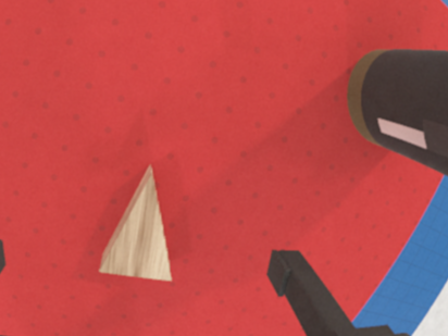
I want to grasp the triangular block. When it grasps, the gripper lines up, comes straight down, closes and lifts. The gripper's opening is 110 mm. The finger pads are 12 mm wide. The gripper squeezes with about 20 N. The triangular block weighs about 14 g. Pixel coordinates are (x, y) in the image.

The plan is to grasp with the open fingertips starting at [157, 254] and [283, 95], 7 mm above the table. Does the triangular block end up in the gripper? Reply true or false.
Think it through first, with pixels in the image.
Way in: a finger hits the triangular block at [138, 276].
Answer: false
